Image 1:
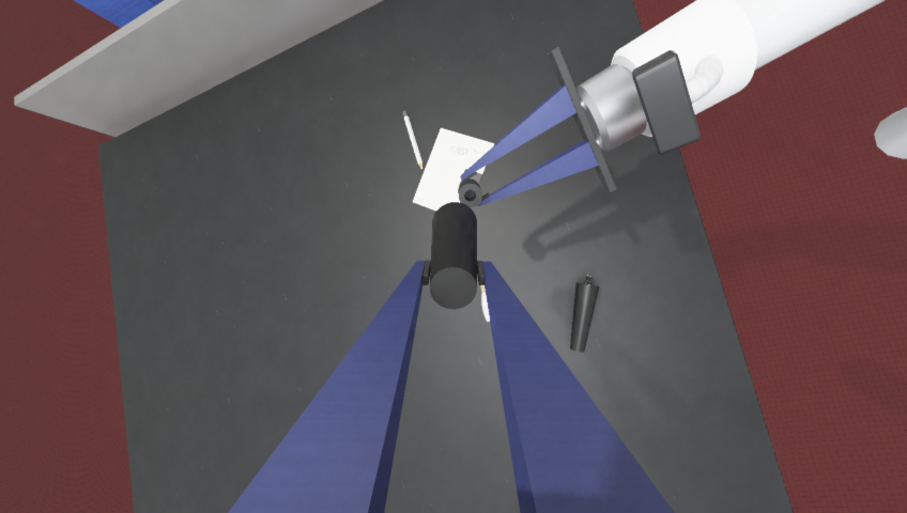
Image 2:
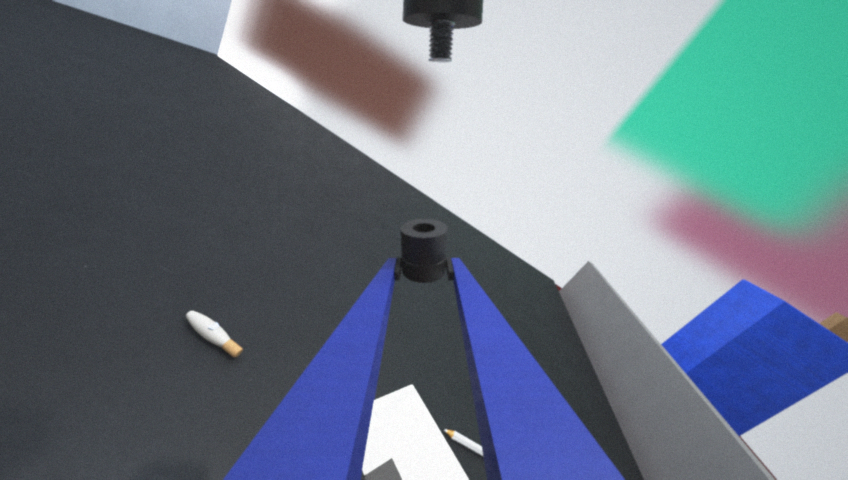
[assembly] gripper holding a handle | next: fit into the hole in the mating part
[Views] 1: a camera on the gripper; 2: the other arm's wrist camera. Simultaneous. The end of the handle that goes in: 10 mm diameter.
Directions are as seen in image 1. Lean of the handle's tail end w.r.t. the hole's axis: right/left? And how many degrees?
0 degrees

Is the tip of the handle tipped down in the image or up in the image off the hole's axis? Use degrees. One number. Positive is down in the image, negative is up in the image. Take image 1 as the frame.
2

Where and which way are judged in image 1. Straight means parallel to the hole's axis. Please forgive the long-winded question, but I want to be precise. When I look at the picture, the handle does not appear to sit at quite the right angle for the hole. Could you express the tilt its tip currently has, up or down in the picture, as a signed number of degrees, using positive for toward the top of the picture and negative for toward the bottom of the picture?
-2°

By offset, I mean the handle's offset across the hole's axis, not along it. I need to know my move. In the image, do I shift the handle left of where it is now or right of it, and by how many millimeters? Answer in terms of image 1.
Right of it, 14 mm

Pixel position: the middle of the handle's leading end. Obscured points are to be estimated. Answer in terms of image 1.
(454, 219)

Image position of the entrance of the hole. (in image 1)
(470, 195)

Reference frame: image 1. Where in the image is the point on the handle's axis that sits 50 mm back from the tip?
(454, 242)

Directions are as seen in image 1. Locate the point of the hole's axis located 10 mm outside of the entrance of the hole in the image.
(470, 198)

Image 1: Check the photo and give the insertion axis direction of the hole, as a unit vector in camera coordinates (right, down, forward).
[0.00, -0.41, 0.91]

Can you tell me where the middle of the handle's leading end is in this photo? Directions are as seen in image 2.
(440, 61)

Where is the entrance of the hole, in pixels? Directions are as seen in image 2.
(424, 227)

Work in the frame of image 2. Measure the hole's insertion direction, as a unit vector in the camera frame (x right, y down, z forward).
[0.00, 0.90, 0.44]

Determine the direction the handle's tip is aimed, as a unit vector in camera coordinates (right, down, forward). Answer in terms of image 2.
[-0.03, 0.89, 0.45]

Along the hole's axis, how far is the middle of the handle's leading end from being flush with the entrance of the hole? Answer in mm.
68 mm

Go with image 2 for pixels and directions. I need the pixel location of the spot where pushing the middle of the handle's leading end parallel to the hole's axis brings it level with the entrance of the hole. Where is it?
(436, 217)

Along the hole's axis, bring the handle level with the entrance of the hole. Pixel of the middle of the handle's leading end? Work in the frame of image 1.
(454, 196)

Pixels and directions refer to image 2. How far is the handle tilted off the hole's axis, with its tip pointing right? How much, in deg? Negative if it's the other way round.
-2
